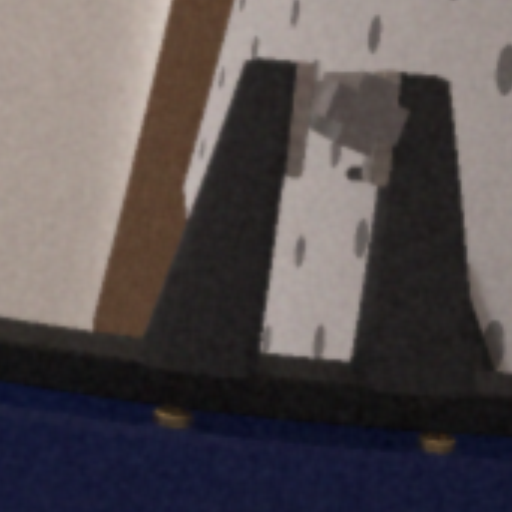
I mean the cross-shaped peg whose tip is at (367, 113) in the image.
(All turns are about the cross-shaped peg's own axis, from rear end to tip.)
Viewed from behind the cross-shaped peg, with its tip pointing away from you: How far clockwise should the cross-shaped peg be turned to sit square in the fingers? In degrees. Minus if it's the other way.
16

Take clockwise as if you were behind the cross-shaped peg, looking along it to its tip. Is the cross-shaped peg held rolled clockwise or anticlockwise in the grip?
anticlockwise

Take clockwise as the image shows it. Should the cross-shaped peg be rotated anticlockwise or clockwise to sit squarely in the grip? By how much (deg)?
16° anticlockwise
